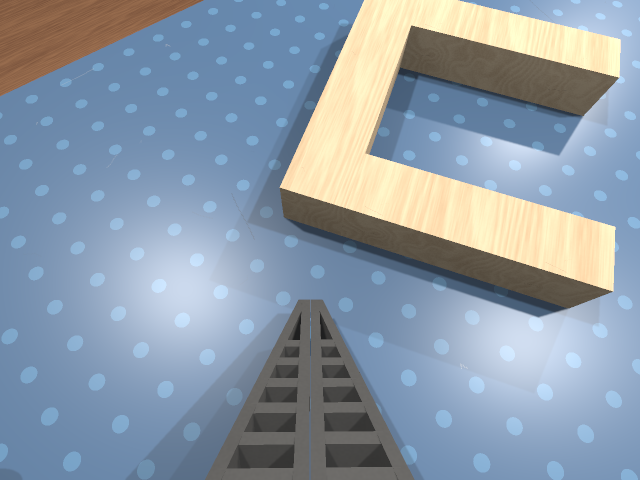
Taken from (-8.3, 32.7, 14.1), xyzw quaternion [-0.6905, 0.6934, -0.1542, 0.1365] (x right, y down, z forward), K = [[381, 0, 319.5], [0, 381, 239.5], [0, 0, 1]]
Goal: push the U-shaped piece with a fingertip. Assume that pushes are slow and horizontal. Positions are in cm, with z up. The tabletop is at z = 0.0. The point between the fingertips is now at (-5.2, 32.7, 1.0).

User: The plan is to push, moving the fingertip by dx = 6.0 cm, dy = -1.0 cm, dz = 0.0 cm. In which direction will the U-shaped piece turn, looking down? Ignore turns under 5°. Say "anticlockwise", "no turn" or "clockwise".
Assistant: clockwise

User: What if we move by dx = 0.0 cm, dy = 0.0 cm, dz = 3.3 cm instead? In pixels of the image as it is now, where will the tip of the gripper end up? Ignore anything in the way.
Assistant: (310, 280)
